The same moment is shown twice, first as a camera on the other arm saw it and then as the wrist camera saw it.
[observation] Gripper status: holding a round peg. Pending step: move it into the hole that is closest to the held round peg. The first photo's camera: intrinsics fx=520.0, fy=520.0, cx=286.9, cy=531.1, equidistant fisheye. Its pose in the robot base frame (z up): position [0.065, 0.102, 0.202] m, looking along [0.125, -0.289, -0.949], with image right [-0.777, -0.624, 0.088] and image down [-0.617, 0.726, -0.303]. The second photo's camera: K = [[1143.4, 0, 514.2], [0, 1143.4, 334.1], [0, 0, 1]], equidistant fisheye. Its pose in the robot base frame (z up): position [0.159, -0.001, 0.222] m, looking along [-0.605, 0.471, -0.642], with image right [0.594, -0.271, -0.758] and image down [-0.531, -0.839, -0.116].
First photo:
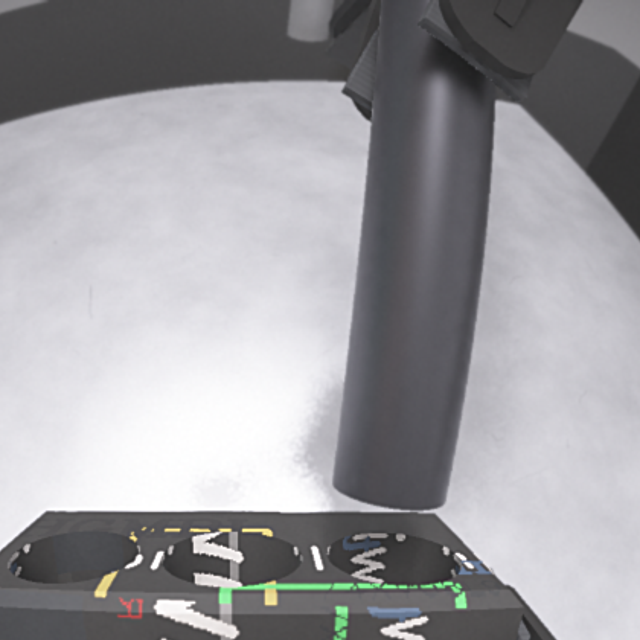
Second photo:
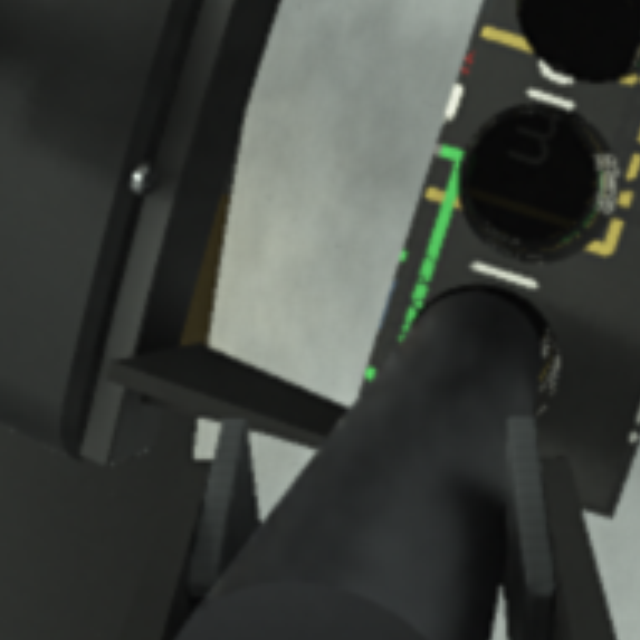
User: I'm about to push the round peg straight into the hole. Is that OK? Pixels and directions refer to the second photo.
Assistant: Not yet. Swing the round peg's tail end 4° to the right and 3° toward the top of the picture, pivoting on its tip. Shift the round peg 3 mm toward the bottom of the picture. Then guide it straight in.
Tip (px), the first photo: (389, 489)
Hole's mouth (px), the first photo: (394, 556)
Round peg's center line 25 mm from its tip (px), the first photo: (413, 321)
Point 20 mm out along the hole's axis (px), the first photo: (406, 431)
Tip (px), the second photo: (473, 359)
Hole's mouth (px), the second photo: (479, 362)
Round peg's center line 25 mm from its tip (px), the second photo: (450, 411)
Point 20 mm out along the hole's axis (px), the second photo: (475, 393)
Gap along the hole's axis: 11 mm
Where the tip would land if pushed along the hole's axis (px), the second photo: (475, 344)
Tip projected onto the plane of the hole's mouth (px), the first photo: (382, 559)
